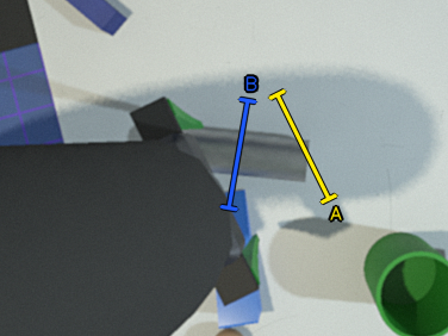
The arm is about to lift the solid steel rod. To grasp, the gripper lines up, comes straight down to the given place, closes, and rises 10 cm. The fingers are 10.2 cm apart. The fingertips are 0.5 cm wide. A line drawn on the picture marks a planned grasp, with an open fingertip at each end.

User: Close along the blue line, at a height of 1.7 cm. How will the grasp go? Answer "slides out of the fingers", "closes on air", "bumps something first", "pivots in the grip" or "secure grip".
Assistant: secure grip
